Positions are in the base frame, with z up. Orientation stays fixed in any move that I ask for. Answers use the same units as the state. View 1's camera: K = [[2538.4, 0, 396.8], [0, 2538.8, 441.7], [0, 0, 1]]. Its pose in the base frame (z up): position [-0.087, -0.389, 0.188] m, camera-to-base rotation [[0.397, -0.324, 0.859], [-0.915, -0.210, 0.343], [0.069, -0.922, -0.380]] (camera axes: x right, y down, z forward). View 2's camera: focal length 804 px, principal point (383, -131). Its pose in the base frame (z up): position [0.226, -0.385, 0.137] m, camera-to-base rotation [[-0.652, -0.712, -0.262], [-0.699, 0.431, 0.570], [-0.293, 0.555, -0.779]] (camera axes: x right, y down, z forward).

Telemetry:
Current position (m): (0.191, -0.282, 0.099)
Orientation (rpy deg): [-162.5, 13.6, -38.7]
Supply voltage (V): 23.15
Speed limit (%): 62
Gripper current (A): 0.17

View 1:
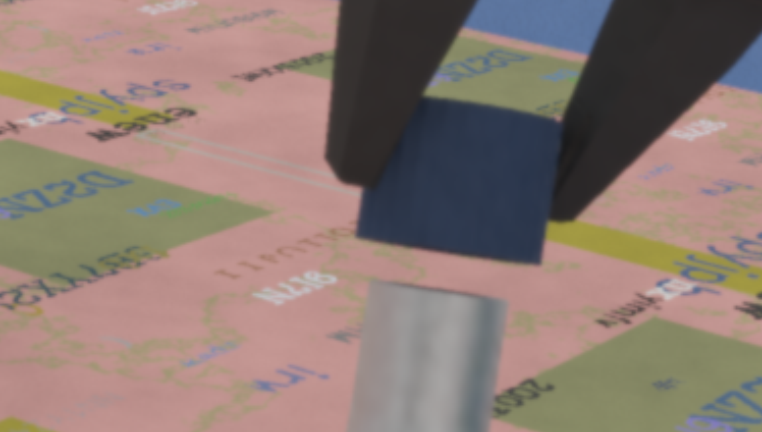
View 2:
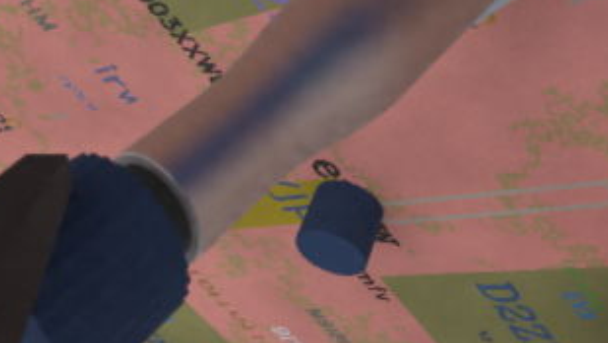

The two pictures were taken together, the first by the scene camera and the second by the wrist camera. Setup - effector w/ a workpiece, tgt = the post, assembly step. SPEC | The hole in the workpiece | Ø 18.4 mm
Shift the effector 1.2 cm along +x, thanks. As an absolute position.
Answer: (0.203, -0.282, 0.099)
